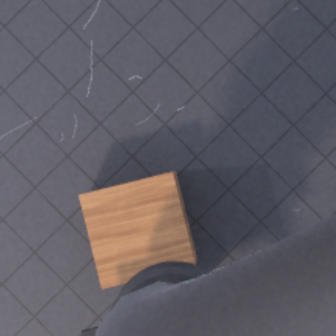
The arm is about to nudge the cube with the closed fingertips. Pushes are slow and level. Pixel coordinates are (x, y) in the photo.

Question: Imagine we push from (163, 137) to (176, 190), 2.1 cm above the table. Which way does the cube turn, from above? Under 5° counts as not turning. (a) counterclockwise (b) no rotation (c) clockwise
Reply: c
